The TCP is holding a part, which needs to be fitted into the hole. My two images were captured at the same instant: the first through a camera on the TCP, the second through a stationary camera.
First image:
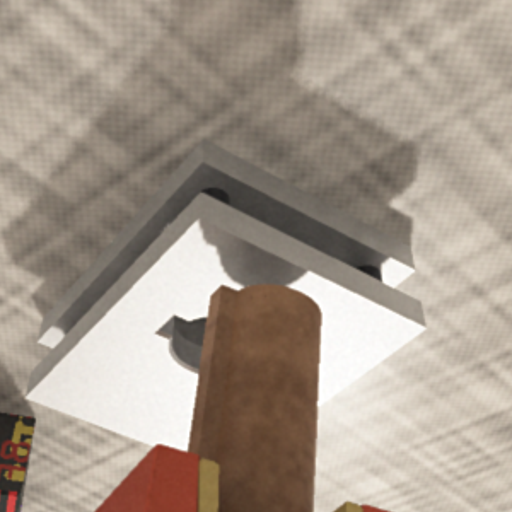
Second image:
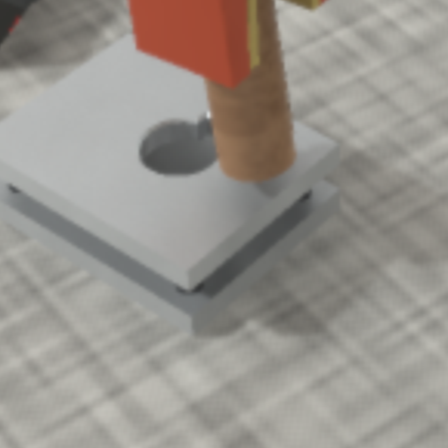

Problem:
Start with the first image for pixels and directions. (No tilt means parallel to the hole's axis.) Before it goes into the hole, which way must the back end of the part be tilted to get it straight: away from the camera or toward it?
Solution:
The back end must be tilted 6° toward the camera.
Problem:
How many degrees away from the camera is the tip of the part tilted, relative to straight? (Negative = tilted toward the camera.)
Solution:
-6°
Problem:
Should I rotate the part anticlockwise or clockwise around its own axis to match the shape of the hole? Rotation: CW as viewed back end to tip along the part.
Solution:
clockwise
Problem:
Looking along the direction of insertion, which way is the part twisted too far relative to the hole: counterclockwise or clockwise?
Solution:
counterclockwise
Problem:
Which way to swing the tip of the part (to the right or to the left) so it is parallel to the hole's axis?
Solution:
left
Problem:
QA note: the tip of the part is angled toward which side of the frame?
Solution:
Right
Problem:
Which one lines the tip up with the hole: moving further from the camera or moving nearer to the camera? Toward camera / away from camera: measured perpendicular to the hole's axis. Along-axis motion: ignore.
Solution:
further
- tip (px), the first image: (273, 310)
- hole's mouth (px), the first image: (219, 347)
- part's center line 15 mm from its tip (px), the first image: (264, 412)
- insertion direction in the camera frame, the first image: [0.03, -0.64, 0.77]
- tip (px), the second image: (257, 159)
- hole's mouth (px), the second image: (180, 146)
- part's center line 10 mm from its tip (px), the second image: (250, 113)
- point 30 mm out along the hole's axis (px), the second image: (169, 14)
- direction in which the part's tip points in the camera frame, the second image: [0.07, 0.85, 0.52]
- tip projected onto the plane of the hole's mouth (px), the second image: (258, 178)
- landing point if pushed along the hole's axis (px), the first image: (272, 285)
